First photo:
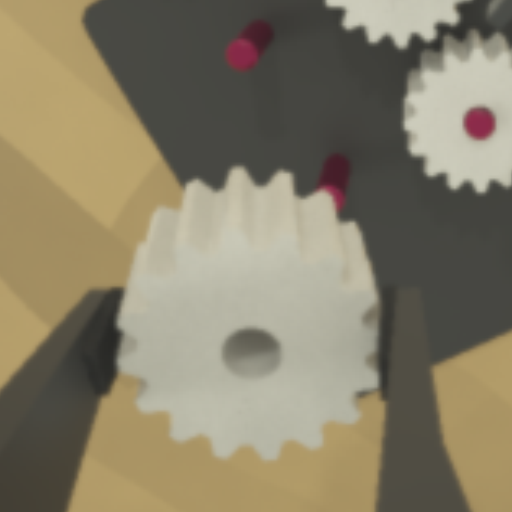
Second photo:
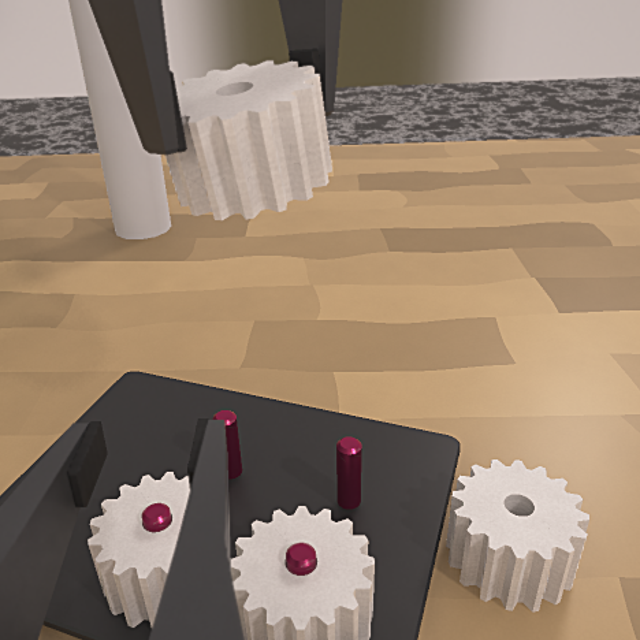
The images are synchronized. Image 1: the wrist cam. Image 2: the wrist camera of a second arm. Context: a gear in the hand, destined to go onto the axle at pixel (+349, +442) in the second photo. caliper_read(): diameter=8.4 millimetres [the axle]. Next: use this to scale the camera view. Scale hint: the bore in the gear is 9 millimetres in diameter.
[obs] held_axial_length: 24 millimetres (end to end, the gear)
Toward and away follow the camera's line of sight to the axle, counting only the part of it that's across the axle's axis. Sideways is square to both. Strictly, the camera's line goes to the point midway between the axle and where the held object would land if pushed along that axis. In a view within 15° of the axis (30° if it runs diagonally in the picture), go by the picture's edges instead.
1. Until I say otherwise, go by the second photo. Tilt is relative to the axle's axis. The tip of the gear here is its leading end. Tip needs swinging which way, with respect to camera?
Toward the camera.
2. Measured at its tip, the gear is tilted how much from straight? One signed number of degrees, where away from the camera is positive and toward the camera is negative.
+6.3°
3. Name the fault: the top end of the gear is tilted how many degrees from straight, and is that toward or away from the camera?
6.3 degrees toward the camera
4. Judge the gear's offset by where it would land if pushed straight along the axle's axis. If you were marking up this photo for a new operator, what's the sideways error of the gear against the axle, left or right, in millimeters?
Left, 24.5 mm
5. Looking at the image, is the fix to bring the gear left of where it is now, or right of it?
The fix is to bring it right.
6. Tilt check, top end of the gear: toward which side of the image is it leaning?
Left
